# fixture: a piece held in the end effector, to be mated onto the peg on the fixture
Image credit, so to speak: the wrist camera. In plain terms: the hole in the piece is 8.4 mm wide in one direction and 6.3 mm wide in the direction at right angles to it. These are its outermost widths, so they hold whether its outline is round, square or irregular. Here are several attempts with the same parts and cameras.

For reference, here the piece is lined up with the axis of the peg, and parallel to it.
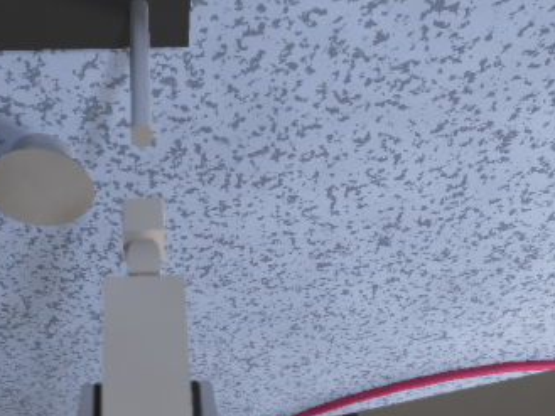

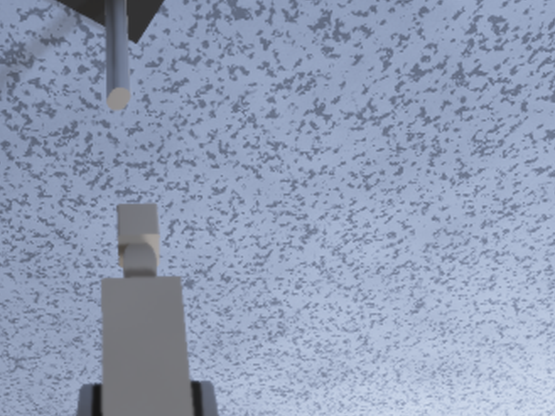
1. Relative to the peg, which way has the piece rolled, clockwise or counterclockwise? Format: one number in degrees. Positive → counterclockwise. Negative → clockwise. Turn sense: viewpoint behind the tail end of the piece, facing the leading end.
31
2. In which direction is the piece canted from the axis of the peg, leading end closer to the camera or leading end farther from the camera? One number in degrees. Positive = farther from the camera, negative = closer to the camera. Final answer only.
0
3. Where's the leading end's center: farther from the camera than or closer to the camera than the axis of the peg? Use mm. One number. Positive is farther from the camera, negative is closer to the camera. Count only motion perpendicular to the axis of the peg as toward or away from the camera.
3.4
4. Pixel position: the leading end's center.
(137, 219)
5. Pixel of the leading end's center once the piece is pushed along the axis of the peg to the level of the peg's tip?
(132, 109)
